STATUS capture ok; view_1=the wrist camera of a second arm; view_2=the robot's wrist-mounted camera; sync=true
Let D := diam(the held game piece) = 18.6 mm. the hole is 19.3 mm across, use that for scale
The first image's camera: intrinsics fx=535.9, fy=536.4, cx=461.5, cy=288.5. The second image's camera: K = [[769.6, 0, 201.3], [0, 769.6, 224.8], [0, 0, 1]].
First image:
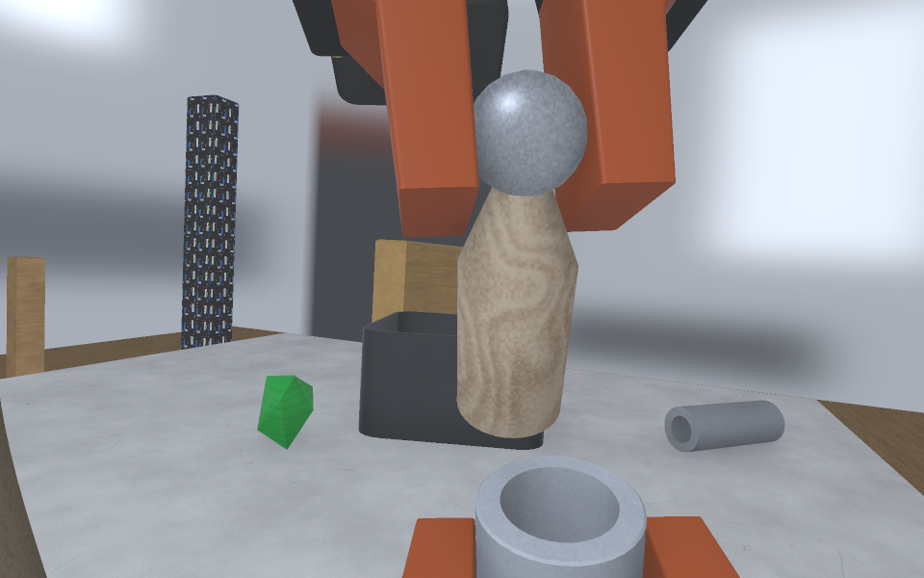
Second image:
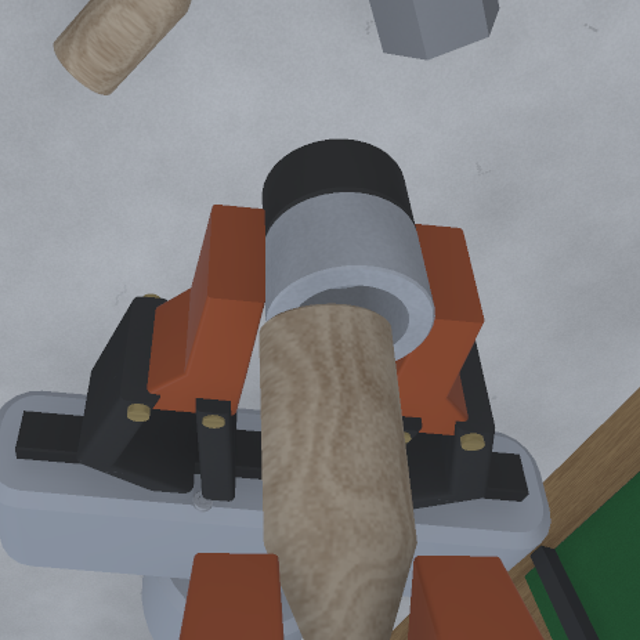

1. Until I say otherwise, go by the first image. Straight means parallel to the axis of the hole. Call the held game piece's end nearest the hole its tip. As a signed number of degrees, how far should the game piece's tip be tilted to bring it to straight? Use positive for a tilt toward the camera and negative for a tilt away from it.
+14°

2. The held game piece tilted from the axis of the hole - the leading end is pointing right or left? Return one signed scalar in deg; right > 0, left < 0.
-4

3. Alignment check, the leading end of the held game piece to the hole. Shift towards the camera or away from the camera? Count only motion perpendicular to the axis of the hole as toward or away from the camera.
Towards

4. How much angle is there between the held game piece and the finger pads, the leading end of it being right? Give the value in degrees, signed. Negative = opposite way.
0
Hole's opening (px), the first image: (558, 501)
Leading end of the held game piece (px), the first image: (508, 402)
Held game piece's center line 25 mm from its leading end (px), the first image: (516, 280)
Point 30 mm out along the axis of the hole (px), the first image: (562, 327)
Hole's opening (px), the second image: (349, 324)
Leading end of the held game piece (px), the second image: (324, 330)
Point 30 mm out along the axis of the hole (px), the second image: (371, 497)
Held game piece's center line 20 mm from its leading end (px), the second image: (334, 474)
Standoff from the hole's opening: 11.6 mm
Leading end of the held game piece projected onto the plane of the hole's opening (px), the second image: (318, 270)
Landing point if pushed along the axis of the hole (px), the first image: (508, 459)

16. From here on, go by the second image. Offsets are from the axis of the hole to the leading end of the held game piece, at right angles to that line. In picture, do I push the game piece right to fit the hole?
Yes

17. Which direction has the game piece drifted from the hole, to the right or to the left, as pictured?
It has drifted to the left.
